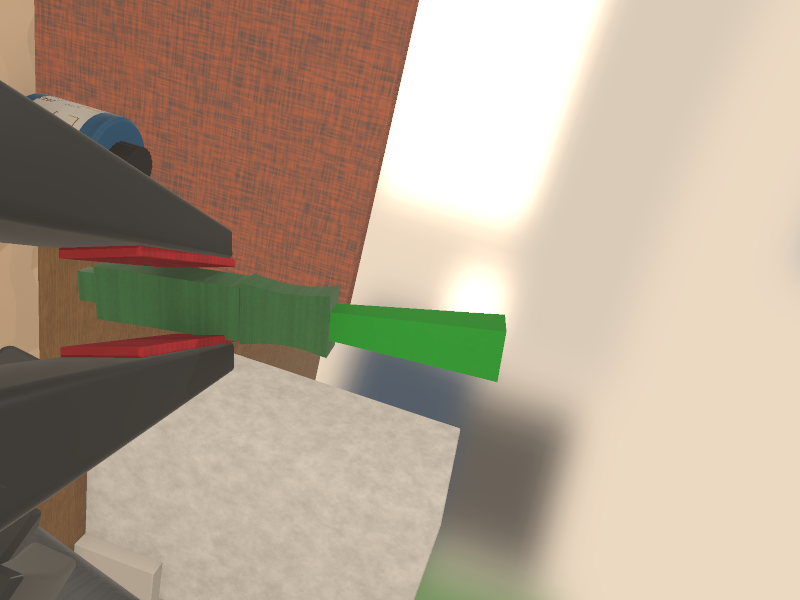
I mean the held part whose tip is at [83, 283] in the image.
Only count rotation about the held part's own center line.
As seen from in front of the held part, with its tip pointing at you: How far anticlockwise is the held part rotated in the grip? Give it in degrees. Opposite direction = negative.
-18.0
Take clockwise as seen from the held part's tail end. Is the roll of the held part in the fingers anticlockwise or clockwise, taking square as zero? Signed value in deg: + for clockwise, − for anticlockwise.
-18.0
